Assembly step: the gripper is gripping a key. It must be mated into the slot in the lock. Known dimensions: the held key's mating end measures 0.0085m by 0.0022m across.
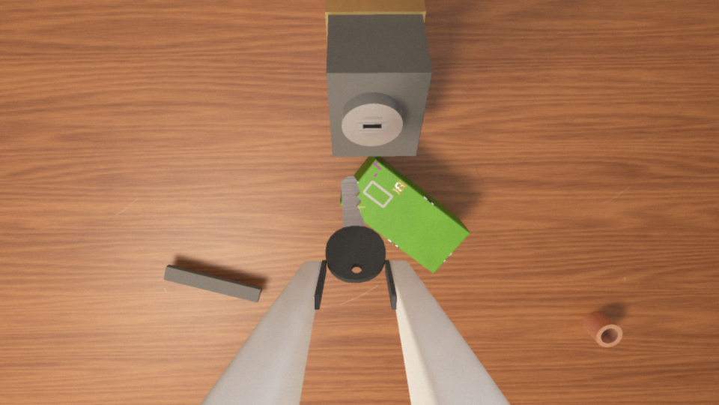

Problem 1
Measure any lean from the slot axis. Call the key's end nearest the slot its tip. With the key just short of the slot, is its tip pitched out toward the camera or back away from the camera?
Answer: Back away from the camera

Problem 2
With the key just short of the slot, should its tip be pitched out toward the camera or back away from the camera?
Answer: Out toward the camera

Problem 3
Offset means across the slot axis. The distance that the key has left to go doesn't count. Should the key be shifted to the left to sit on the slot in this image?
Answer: No

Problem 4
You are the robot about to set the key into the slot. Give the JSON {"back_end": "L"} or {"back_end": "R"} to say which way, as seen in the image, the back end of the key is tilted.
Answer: {"back_end": "R"}

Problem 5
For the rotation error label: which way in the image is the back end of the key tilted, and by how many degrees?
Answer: Right, 3°

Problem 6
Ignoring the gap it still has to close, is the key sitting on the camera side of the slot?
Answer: Yes

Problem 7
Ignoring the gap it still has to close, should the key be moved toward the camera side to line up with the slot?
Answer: No
